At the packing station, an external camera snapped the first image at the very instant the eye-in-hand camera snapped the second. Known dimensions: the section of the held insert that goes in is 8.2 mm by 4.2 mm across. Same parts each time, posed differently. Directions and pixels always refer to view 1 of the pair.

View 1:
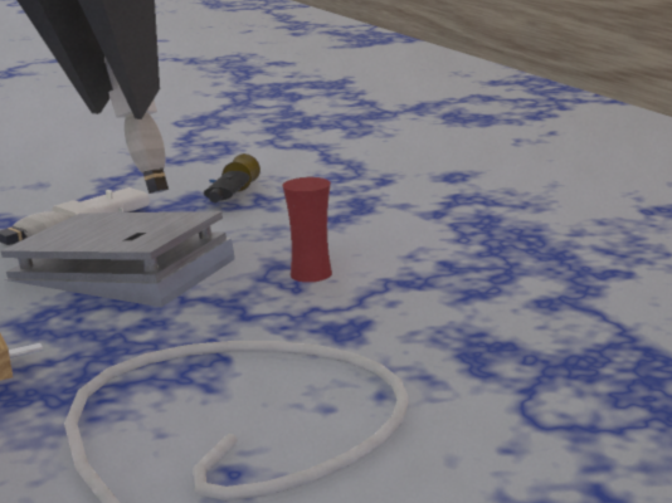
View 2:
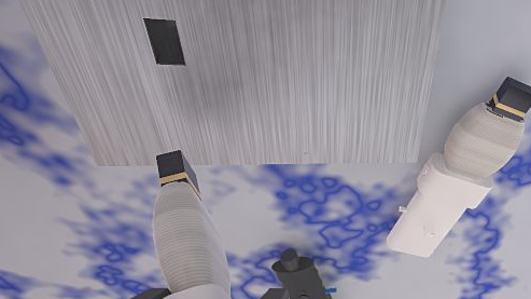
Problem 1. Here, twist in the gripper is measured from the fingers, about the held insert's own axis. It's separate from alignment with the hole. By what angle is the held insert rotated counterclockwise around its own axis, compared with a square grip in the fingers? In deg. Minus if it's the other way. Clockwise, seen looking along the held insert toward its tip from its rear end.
-6
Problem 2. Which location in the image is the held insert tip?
(159, 191)
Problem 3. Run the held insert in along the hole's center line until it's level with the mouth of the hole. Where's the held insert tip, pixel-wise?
(165, 220)

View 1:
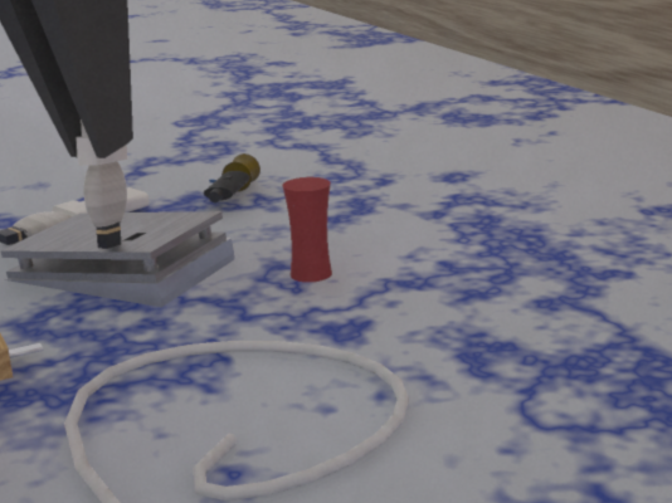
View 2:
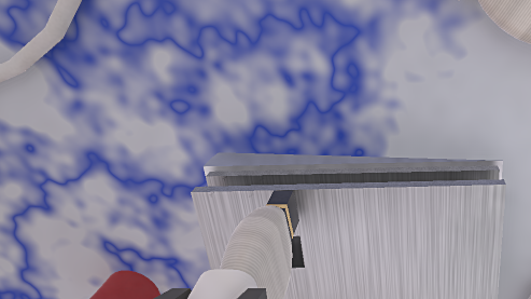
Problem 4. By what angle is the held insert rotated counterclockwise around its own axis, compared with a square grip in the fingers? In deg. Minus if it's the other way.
0
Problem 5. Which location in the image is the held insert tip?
(109, 246)
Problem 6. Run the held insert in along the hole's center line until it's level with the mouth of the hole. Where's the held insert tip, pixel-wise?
(110, 248)

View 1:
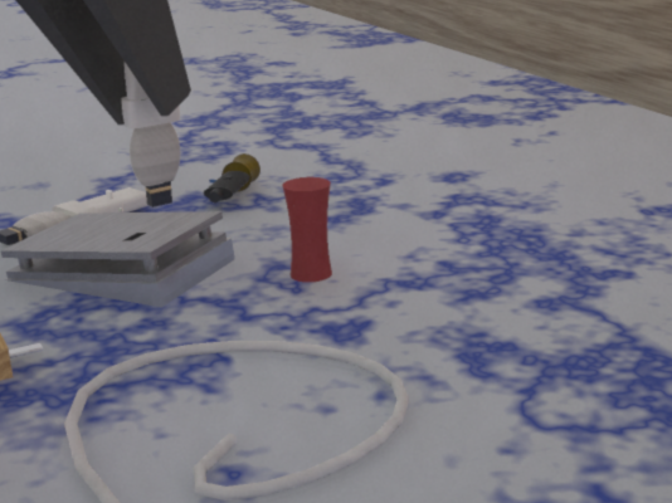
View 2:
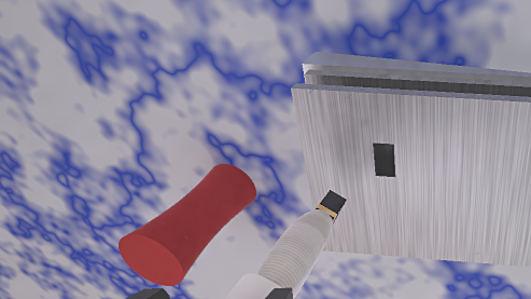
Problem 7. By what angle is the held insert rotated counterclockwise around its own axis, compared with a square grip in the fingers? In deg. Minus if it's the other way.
-28
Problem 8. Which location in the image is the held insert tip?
(159, 203)
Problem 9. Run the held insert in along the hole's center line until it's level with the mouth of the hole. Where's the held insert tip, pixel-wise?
(165, 231)

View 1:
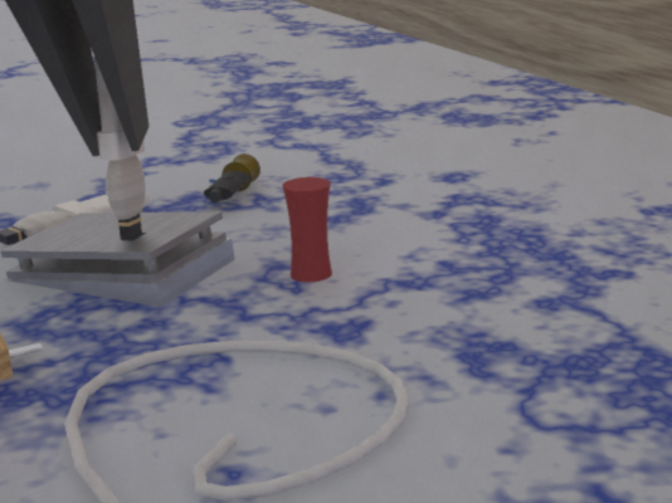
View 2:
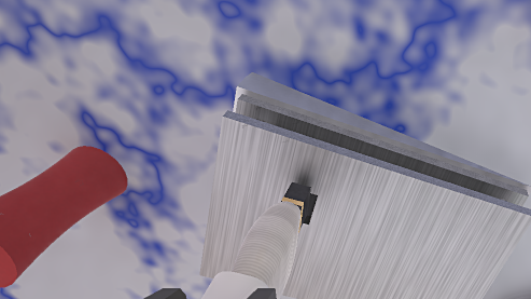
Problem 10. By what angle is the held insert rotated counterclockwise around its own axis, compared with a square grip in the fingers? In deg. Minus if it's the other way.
-16
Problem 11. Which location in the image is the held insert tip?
(131, 237)
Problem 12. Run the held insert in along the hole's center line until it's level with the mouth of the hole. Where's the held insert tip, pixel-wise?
(131, 239)
